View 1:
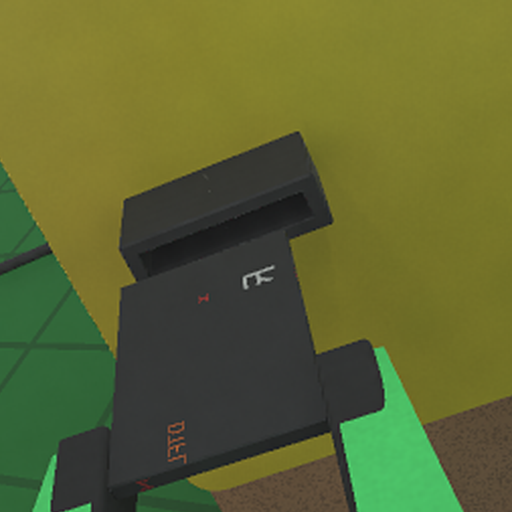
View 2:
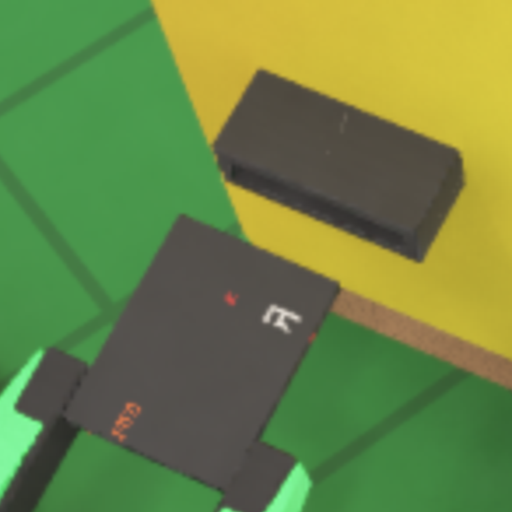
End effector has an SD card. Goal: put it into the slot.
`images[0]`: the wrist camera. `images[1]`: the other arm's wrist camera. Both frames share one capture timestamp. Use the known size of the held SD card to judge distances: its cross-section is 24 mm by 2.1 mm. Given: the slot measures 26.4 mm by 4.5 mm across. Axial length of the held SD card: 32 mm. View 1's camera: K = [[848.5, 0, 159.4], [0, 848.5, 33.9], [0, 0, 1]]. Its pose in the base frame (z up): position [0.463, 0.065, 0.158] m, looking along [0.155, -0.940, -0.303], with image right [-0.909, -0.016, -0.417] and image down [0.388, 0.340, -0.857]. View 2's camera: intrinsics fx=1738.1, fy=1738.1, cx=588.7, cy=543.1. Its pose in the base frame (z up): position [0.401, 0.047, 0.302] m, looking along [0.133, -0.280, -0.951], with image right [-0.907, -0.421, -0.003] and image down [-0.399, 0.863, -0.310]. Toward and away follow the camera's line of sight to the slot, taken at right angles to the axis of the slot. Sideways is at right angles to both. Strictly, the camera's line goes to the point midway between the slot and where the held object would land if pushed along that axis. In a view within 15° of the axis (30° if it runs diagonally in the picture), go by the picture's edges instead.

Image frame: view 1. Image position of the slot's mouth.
[225, 236]

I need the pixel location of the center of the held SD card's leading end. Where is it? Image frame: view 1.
[204, 264]

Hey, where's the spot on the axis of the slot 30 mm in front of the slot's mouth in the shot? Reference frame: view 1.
[240, 382]

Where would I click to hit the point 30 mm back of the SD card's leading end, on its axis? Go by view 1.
[217, 444]

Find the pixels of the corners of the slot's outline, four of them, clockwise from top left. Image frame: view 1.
[138, 255], [302, 192], [313, 217], [151, 278]

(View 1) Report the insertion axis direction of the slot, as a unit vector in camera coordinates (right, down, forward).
[0.02, -0.34, 0.94]

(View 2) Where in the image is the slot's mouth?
[316, 206]

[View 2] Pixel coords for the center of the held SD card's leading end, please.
[261, 250]

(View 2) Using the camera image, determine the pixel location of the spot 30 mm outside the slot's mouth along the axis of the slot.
[210, 390]

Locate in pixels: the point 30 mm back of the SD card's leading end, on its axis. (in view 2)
[152, 443]

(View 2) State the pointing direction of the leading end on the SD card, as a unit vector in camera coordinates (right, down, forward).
[0.42, -0.87, 0.24]

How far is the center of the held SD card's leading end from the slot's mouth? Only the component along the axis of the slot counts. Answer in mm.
10 mm

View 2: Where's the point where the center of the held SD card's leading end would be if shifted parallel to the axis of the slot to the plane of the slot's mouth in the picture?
[297, 187]

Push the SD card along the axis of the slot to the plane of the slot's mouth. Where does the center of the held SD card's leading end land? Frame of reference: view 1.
[201, 222]

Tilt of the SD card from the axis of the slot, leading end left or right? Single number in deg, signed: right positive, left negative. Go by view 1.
-1

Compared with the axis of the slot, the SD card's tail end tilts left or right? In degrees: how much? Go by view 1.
Right, 1 deg

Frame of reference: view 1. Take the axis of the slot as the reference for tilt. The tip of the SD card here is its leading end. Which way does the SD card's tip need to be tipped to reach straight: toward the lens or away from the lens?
Away from the lens, by 2°.

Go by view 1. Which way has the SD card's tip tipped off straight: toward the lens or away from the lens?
Toward the lens, by 2°.

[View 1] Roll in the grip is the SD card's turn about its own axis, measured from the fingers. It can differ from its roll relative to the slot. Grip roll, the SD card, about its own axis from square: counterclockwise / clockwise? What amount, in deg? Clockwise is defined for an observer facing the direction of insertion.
0 deg

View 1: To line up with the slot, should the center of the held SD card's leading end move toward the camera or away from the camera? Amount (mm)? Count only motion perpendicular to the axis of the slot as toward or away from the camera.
Away, 3 mm
